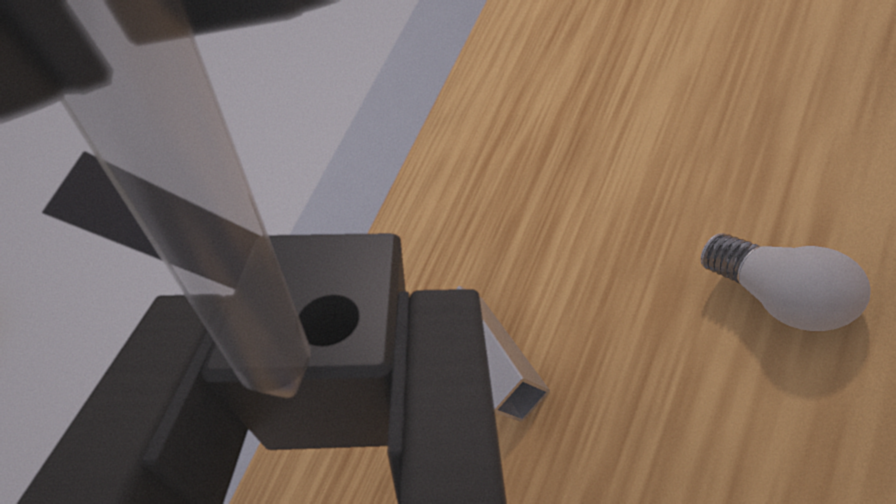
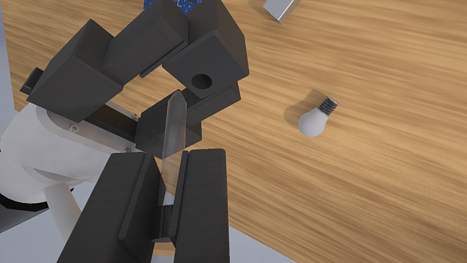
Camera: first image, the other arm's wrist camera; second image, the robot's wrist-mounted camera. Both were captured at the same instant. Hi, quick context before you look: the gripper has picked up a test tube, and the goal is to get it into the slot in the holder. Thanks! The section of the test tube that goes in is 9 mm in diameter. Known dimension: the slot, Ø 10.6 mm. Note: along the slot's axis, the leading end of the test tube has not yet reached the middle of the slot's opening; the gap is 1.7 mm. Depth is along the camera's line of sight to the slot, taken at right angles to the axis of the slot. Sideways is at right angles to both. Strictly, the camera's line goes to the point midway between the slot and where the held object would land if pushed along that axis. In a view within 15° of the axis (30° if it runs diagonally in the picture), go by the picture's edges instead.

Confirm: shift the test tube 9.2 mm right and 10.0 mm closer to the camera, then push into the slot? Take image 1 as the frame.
No. That move goes the wrong way. Tilt the test tube's rear end 2 degrees closer to the camera, pivoting on its leading end. Shift the test tube 9.2 mm right and 10.0 mm farther from the camera. Then slide it straight in.
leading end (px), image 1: (289, 390)
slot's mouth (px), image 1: (328, 319)
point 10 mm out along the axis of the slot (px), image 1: (315, 281)
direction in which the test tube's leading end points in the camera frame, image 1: [-0.02, 0.73, 0.68]
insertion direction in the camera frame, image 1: [-0.01, 0.70, 0.72]
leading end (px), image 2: (178, 91)
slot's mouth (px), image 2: (201, 81)
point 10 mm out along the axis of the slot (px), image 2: (201, 96)
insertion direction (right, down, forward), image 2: [-0.05, -0.84, 0.55]
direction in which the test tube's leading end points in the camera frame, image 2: [-0.10, -0.82, 0.56]
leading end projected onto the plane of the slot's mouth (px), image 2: (178, 89)
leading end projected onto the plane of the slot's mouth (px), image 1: (292, 395)
